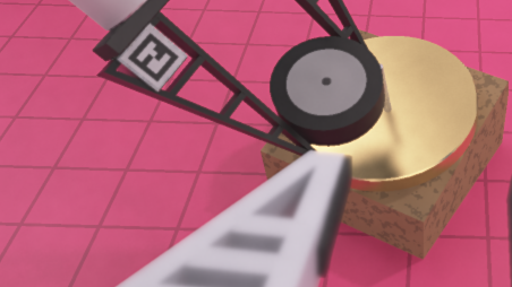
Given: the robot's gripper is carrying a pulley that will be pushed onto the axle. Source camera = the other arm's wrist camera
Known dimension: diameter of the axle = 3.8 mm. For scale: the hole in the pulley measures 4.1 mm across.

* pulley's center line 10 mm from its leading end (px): [327, 87]
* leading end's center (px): [331, 100]
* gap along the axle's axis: 4 mm
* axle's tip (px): [378, 65]
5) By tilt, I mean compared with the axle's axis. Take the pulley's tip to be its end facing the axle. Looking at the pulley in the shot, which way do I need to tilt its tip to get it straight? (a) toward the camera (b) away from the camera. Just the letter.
a
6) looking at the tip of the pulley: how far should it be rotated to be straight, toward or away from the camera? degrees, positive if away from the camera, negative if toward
-8°
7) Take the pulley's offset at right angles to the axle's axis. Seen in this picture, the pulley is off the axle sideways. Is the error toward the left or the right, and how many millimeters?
Toward the left, 24 mm
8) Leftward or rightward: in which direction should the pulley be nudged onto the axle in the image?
Rightward
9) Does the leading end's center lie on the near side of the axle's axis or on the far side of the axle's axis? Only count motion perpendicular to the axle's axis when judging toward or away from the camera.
near side
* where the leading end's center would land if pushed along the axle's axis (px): [333, 106]
